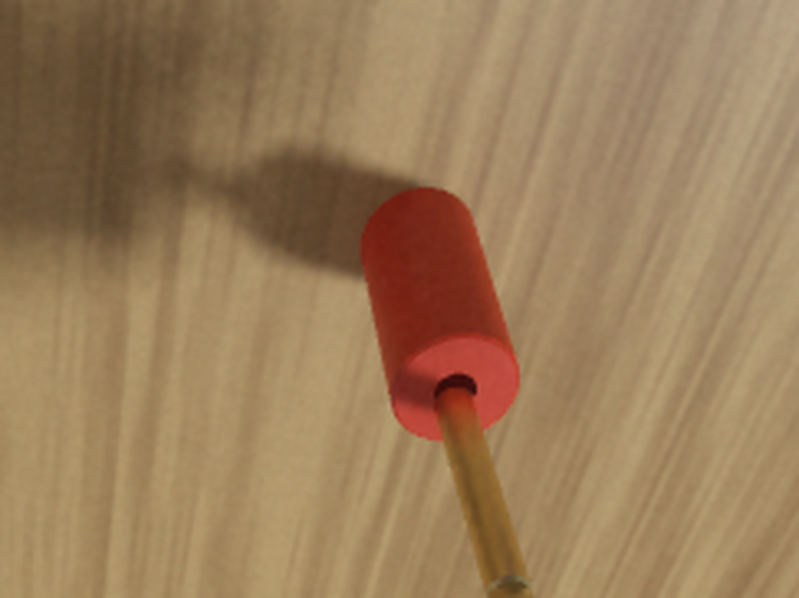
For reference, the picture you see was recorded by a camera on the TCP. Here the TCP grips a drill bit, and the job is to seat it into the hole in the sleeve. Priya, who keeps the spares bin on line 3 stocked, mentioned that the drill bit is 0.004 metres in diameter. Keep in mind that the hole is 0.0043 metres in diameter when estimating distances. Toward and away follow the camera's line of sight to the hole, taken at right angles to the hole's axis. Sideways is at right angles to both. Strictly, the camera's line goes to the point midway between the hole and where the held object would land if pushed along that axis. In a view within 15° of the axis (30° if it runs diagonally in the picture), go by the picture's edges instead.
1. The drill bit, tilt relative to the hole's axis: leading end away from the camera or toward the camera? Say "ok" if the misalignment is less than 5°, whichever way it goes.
ok

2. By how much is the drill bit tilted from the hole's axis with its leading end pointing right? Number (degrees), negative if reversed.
-1
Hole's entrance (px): (455, 391)
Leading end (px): (452, 401)
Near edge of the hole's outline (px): (451, 374)
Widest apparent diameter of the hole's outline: 44 px
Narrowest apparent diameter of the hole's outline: 34 px
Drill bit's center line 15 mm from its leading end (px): (481, 497)
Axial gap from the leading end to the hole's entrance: 0.2 mm
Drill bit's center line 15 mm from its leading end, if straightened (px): (476, 496)
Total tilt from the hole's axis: 2°
